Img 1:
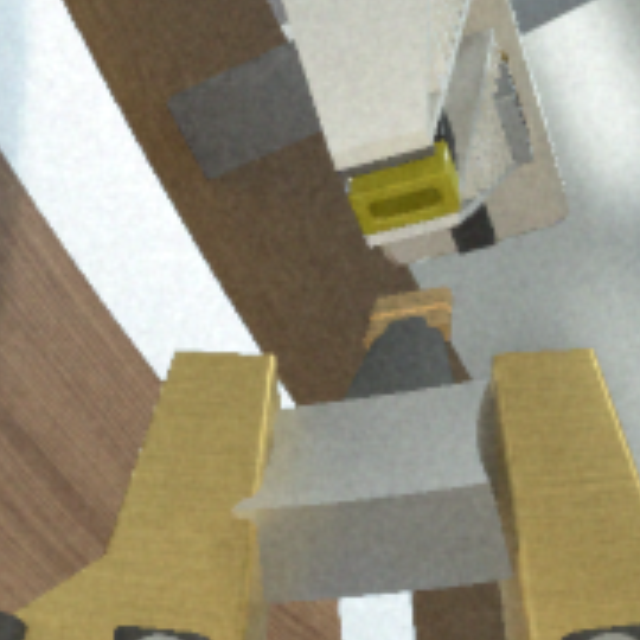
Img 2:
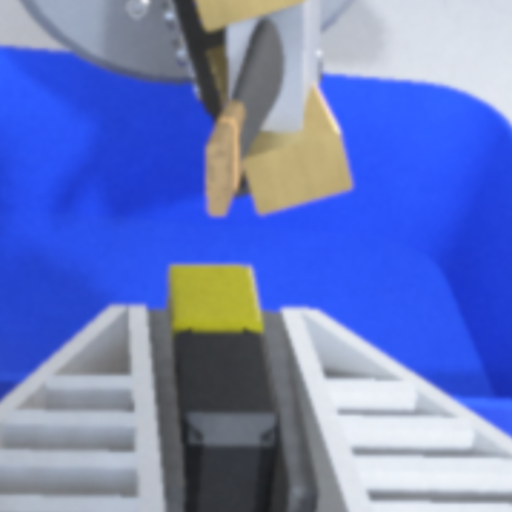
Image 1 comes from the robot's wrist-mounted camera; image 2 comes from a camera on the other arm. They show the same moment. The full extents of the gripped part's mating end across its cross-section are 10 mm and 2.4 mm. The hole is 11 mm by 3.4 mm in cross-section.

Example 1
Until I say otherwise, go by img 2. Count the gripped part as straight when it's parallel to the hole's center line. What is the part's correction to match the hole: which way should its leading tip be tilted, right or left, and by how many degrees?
Right, 16 degrees

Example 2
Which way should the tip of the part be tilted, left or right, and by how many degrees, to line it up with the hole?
Right, 16 degrees

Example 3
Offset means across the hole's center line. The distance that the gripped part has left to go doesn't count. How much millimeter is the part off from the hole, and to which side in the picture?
3.3 mm to the right

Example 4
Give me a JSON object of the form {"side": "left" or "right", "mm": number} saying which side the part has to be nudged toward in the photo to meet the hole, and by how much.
{"side": "left", "mm": 3.3}

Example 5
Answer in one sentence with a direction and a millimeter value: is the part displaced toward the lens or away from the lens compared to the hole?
It is displaced 1.4 mm toward the lens.

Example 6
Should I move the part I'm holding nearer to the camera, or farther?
I should move it farther.

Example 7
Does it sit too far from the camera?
No.
